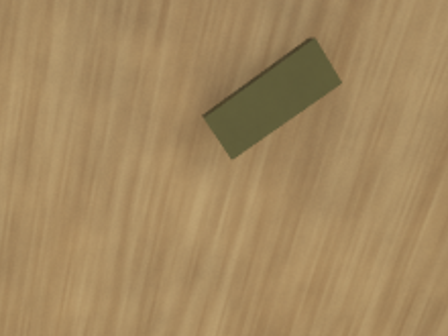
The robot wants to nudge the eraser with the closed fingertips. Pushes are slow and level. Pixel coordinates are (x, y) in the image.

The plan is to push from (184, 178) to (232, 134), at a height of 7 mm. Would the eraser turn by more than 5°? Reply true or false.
false
